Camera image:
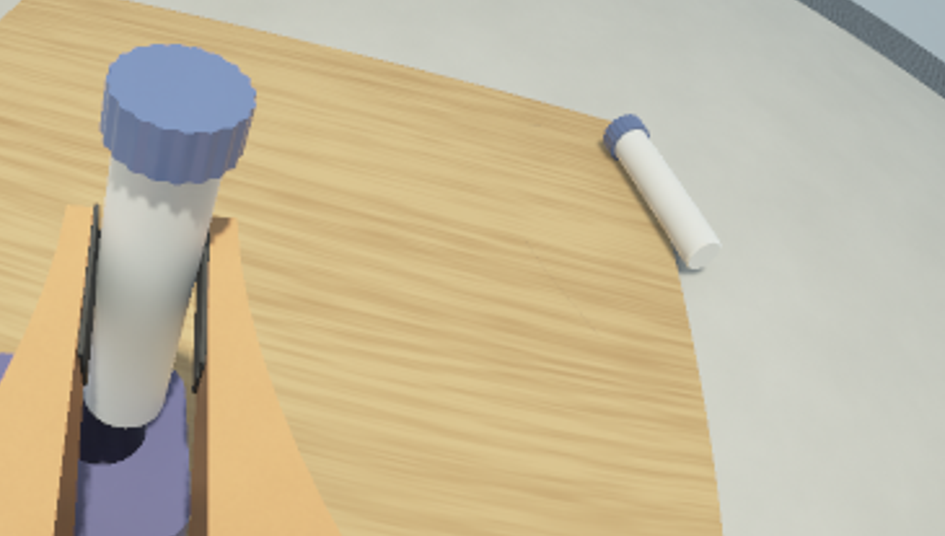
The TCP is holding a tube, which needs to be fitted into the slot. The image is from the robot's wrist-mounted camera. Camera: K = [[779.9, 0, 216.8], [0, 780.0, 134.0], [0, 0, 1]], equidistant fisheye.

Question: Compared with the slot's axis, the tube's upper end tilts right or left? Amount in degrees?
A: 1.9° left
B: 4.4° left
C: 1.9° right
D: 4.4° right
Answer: D
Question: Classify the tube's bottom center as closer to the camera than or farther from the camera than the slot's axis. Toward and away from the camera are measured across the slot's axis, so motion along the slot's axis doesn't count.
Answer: farther
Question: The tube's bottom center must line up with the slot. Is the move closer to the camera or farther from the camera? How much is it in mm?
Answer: 4.7 mm closer
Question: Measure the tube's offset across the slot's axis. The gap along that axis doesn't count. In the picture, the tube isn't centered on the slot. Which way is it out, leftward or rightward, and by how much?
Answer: Rightward, 4.5 mm
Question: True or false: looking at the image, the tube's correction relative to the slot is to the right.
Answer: False
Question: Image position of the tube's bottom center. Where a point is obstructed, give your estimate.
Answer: (123, 395)
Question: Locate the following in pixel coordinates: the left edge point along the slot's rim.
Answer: (54, 422)
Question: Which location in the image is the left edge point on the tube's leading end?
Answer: (87, 393)
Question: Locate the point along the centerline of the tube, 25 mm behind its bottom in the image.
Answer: (137, 321)
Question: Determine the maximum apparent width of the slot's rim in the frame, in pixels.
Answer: 92
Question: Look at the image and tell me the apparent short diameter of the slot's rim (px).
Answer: 78
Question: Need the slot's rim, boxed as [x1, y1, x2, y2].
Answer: [54, 386, 146, 464]
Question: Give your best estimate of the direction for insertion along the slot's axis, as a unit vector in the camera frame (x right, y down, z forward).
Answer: [-0.11, 0.78, 0.62]
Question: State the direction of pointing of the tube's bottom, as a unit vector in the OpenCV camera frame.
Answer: [-0.19, 0.77, 0.61]
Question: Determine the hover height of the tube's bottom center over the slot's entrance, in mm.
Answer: 3.8
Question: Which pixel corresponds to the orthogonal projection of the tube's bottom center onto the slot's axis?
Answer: (100, 415)
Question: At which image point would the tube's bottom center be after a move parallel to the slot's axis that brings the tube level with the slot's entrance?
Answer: (123, 405)
